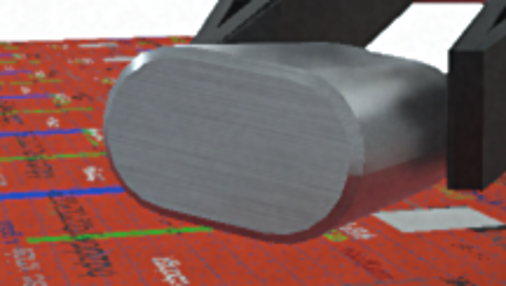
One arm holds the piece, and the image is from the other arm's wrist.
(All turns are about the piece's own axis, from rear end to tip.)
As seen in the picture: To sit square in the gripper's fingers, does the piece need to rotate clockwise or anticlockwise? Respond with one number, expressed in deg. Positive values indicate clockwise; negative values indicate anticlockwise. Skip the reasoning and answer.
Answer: -9
